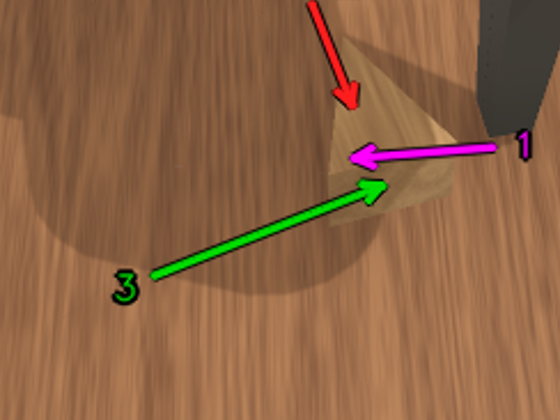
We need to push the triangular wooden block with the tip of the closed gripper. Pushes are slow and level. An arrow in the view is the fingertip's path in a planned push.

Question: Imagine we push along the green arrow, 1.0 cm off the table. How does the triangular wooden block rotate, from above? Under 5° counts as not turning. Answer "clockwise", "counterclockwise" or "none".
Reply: counterclockwise
